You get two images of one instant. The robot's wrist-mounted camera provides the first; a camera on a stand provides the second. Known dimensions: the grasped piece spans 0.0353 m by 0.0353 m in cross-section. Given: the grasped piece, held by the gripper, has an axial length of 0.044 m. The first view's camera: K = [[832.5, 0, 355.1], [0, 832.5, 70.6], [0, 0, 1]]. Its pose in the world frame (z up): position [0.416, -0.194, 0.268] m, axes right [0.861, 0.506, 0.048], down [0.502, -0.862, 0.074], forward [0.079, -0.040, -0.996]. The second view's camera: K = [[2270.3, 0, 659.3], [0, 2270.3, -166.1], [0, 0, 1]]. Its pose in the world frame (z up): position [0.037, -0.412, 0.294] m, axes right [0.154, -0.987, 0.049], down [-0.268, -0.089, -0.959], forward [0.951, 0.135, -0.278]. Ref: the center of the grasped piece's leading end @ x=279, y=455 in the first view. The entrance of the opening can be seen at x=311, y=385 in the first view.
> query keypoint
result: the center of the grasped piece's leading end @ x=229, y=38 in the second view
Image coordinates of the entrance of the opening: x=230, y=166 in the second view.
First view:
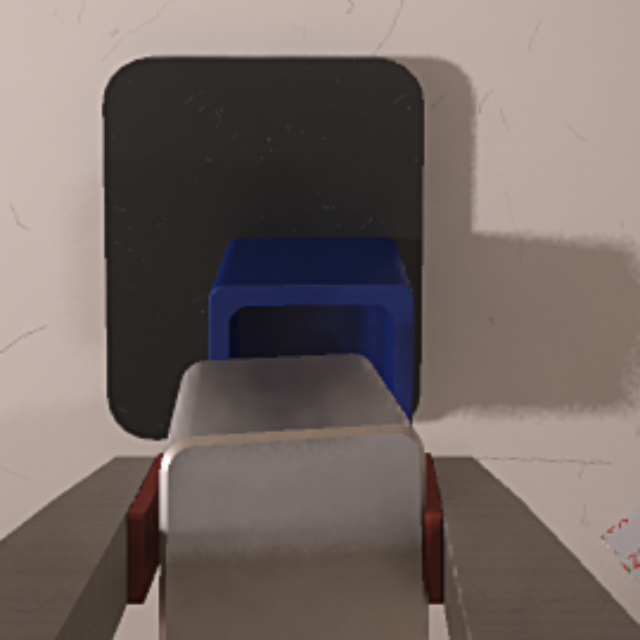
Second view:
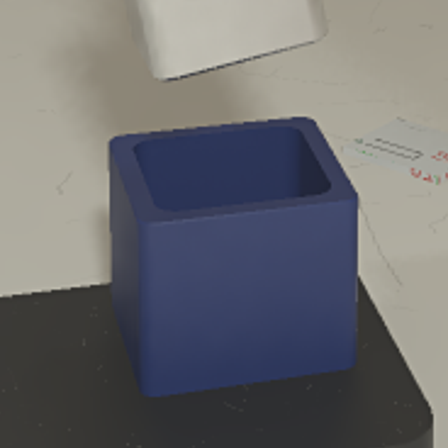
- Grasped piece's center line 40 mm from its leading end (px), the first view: x=295, y=559
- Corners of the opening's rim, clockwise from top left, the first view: x=228, y=305, x=394, y=303, x=392, y=462, x=229, y=466
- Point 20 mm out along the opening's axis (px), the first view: x=311, y=431
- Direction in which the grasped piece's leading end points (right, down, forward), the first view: [-0.14, 0.10, 0.98]
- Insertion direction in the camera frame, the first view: [-0.05, -0.07, 1.00]
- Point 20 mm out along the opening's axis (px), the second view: x=230, y=77
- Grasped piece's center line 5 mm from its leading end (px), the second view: x=224, y=15
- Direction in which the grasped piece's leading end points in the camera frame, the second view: [0.15, 0.96, 0.25]
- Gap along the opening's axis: 30.9 mm
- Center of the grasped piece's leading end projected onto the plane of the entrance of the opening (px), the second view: x=230, y=178
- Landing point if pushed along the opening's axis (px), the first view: x=285, y=380

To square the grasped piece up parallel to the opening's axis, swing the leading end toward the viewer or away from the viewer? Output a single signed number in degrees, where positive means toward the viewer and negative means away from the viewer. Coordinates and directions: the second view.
-3

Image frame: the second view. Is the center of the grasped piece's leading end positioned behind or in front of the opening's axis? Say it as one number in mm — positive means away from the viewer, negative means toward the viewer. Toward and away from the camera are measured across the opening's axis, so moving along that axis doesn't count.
-5.8

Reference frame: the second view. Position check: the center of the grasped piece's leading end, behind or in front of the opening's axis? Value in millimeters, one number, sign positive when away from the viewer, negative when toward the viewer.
-5.8

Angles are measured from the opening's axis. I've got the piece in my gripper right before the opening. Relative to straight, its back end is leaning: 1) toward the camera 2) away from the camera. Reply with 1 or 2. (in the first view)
1

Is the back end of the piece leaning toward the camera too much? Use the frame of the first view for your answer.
Yes
